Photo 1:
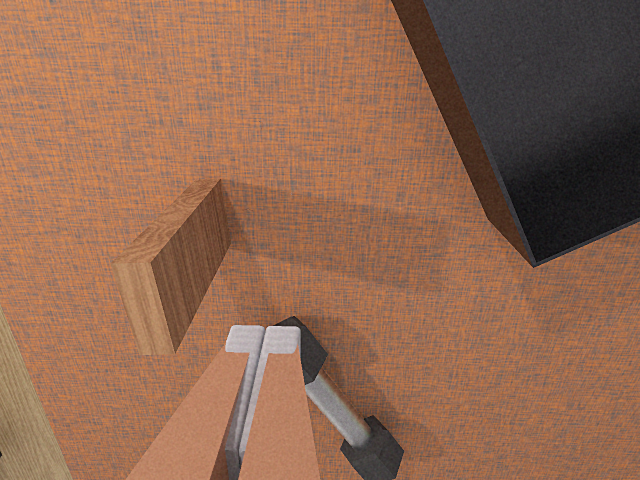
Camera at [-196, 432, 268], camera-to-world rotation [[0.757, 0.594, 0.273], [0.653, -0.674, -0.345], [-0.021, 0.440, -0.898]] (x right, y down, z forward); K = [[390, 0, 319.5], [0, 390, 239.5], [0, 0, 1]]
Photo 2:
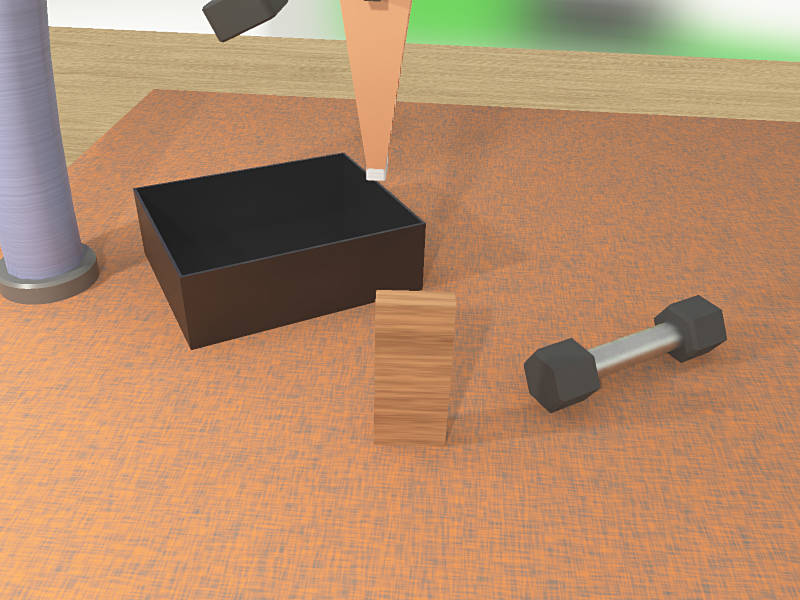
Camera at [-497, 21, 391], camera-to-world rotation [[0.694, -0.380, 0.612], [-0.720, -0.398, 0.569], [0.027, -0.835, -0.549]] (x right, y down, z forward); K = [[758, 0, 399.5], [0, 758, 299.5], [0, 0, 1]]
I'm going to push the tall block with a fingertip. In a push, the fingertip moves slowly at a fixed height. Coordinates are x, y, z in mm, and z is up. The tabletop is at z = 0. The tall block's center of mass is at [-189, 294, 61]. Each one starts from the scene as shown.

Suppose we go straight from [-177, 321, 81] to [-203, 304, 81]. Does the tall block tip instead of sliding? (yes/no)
yes

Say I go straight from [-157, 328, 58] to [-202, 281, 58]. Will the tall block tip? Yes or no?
Yes
